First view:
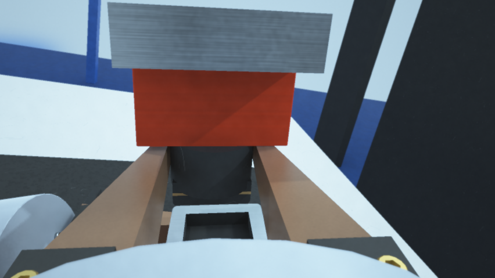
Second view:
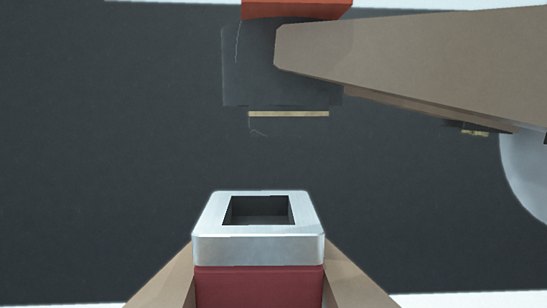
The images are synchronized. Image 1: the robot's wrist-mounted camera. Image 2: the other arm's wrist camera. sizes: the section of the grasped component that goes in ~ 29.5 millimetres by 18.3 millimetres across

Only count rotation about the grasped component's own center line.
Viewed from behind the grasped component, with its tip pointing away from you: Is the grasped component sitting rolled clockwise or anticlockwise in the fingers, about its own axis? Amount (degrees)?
anticlockwise, 3°
